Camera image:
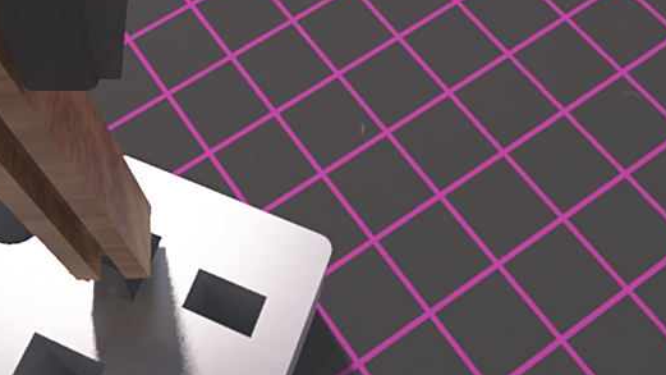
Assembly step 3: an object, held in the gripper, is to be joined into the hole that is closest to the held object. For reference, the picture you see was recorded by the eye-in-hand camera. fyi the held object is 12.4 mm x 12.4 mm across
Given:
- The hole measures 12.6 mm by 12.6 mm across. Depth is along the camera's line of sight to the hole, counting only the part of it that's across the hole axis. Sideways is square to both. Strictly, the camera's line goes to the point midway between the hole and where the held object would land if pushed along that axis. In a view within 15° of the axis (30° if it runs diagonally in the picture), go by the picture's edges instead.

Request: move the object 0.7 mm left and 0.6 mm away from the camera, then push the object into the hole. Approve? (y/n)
No. Tilt the object's tail end 6 degrees right and 4 degrees toward the camera, pivoting on its tip. Roll it 24 degrees clockwise, as seen from its tail end. Then make that move, and push it straight in.
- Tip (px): (115, 242)
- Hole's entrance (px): (115, 255)
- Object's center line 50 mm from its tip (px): (13, 103)
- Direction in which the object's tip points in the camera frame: [0.18, 0.52, 0.83]
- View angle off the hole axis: 19 degrees
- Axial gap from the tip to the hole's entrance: 7.6 mm
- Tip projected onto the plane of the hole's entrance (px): (120, 256)
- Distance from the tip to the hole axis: 0.9 mm
